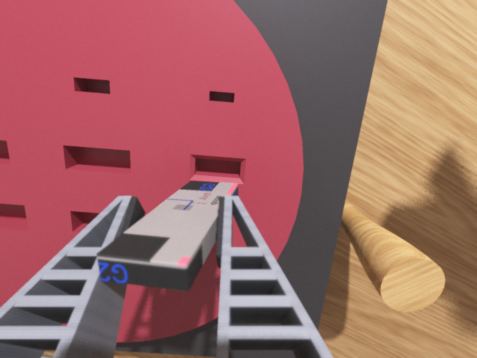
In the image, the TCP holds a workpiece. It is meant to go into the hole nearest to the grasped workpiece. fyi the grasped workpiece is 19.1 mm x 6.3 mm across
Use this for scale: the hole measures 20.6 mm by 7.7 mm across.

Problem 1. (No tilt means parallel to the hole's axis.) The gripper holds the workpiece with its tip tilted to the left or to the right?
The tip is tilted to the right.

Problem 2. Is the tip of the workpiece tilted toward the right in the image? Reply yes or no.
yes

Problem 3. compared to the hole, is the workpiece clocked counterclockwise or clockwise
counterclockwise

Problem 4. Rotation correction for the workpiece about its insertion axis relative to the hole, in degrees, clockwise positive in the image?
+5

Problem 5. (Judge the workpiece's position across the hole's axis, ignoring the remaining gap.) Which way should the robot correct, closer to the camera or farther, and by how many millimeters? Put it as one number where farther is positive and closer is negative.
-3.9 mm

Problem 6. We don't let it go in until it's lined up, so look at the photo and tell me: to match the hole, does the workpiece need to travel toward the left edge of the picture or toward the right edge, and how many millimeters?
Toward the left edge, 1.1 mm

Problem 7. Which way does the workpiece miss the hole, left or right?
right
